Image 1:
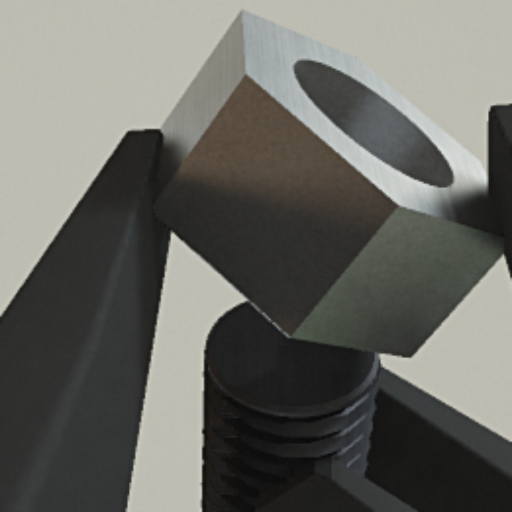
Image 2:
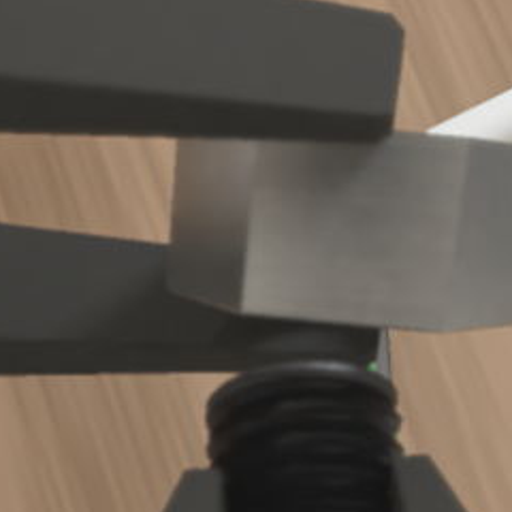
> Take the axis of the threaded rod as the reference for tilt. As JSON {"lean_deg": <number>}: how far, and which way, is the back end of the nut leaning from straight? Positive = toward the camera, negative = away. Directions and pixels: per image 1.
{"lean_deg": -12}
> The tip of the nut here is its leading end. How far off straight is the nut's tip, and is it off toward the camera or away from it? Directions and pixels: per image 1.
12°, toward the camera
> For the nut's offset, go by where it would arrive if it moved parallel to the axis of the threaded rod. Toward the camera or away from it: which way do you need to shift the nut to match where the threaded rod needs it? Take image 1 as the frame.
Toward
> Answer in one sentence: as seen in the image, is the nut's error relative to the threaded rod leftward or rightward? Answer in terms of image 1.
Its error is leftward.
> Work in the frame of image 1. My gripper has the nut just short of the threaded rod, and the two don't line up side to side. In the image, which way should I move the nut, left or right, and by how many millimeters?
Right, 3 mm
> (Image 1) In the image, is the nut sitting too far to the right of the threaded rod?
No
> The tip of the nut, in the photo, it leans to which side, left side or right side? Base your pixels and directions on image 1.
left
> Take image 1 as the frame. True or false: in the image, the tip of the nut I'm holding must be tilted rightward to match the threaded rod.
True
